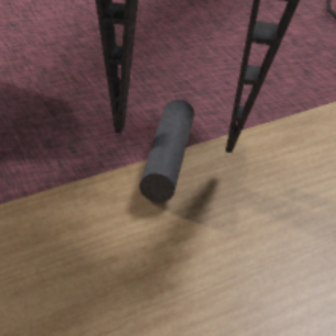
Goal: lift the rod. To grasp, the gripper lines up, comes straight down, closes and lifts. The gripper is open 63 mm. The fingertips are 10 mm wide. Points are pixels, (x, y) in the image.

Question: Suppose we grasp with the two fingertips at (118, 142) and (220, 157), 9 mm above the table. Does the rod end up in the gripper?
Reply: Yes
